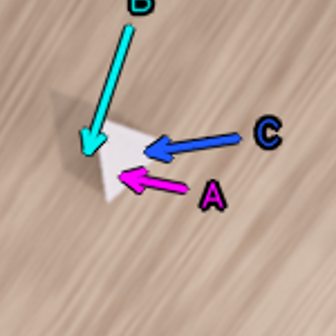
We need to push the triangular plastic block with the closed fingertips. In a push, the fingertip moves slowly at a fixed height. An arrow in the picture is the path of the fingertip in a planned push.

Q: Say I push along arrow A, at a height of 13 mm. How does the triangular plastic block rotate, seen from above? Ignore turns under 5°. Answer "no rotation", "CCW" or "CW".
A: CW
